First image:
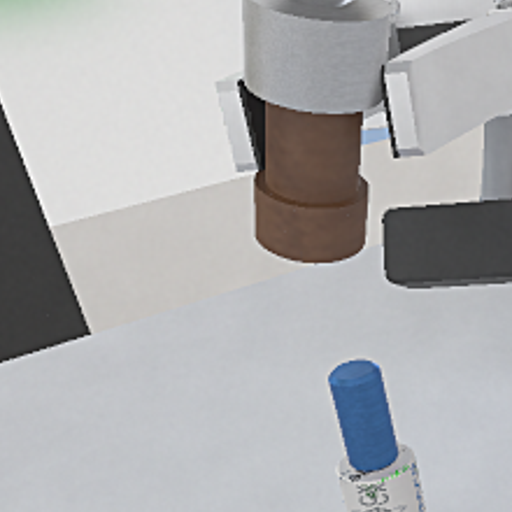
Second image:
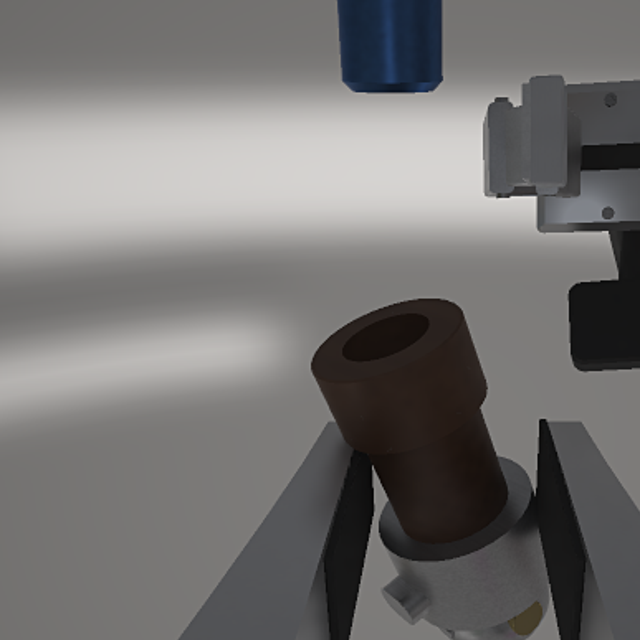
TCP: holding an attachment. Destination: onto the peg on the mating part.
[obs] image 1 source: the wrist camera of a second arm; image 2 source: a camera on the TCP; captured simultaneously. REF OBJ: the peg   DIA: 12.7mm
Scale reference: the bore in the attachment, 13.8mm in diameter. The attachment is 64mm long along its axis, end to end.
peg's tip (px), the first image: (353, 369)
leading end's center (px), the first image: (310, 236)
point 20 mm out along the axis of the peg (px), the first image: (334, 291)
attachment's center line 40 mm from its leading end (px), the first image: (316, 51)
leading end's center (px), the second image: (385, 336)
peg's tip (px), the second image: (392, 90)
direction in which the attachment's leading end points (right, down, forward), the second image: [-0.30, -0.79, -0.53]
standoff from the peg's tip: 33.2 mm
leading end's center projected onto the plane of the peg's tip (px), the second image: (374, 90)
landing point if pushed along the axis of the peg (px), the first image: (343, 370)
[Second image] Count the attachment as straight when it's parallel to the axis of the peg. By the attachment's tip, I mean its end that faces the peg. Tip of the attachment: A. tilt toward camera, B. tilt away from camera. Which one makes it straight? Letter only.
B
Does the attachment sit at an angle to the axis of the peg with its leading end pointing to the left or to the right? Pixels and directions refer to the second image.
left
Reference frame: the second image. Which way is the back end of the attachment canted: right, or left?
It's canted right.
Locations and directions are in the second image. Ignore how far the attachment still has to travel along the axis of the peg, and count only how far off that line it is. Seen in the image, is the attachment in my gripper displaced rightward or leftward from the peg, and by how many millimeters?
Leftward, 2.3 mm
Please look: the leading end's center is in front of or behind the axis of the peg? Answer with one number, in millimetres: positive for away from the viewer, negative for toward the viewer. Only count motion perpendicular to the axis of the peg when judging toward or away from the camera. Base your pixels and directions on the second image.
0.6
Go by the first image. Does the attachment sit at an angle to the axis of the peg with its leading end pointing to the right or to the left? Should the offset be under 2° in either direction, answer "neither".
left
